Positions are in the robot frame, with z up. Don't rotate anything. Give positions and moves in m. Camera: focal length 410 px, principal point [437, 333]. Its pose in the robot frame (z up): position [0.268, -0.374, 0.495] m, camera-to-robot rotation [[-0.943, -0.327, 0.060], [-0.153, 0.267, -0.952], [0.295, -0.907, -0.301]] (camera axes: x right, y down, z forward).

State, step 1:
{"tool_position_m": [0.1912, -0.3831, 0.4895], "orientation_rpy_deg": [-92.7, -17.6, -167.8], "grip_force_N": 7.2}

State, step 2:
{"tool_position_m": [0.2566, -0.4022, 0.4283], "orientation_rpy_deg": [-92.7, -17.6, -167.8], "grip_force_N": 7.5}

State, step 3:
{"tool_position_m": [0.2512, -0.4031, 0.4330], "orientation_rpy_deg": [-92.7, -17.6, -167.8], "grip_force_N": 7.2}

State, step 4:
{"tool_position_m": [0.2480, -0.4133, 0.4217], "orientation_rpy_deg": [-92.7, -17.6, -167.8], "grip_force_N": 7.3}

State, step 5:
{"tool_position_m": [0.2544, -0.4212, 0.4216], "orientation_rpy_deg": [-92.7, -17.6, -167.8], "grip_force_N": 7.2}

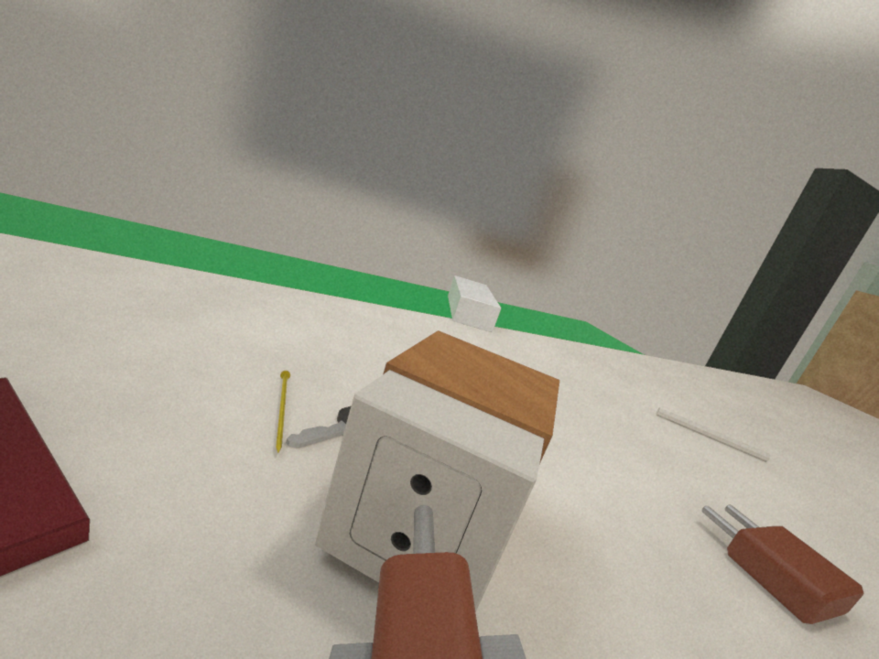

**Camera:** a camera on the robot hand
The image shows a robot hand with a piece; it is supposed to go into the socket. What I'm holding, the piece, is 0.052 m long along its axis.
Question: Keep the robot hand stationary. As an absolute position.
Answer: [0.2544, -0.4212, 0.4216]

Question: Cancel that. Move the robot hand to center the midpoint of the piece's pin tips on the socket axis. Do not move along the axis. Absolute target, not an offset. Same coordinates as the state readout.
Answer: [0.2610, -0.4224, 0.4208]

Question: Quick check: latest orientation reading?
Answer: [-92.7, -17.6, -167.8]

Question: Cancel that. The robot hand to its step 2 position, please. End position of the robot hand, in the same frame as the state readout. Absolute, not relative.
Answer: [0.2566, -0.4022, 0.4283]
